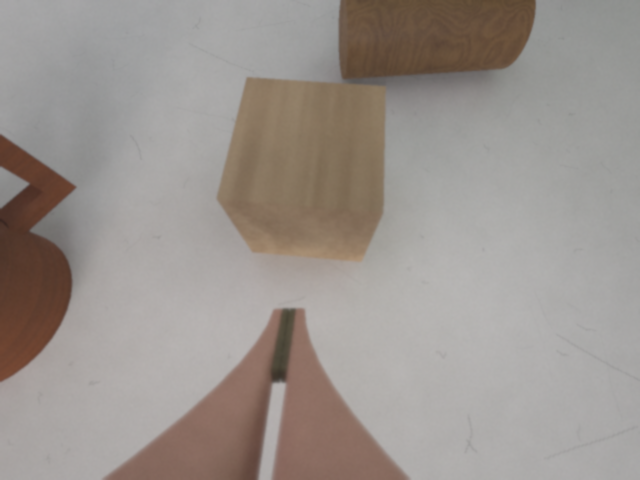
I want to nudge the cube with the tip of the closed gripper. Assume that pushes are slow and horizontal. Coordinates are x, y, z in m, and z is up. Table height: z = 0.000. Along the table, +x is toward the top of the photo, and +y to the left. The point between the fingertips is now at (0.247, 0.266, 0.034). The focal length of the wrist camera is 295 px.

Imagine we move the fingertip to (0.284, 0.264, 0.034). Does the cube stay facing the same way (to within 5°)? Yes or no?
Yes

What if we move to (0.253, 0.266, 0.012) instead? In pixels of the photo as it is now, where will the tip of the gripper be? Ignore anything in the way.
(295, 304)
